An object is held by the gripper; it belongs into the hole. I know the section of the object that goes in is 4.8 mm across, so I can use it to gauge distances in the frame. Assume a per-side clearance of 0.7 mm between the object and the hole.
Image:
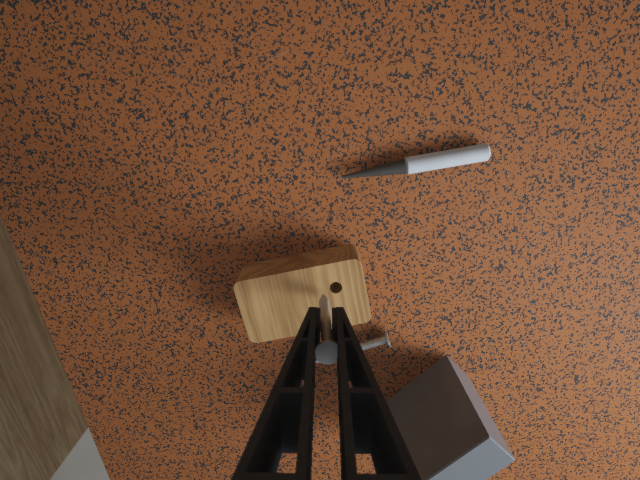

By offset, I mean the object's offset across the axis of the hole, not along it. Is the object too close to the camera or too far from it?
Too far

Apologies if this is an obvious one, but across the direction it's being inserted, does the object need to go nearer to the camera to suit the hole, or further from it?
nearer

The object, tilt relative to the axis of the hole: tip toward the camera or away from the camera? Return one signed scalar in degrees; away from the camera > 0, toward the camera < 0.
-1
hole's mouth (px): (335, 287)
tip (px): (323, 294)
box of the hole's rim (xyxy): [329, 282, 342, 293]
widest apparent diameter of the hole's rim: 12 px
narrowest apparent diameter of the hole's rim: 11 px
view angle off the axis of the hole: 26°
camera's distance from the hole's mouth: 19.5 cm
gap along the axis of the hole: 0 mm
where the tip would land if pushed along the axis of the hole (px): (323, 294)
